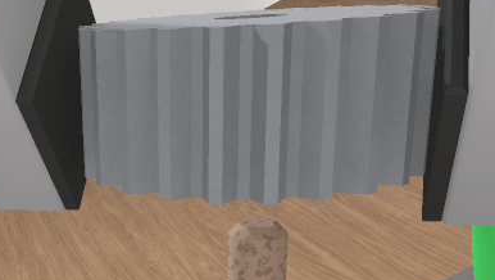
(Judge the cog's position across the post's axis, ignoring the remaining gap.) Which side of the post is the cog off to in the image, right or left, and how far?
Left, 1 mm

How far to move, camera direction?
7 mm away from the camera.

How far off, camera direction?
7 mm too close to the camera.

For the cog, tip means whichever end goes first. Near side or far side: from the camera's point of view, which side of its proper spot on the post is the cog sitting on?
Near side
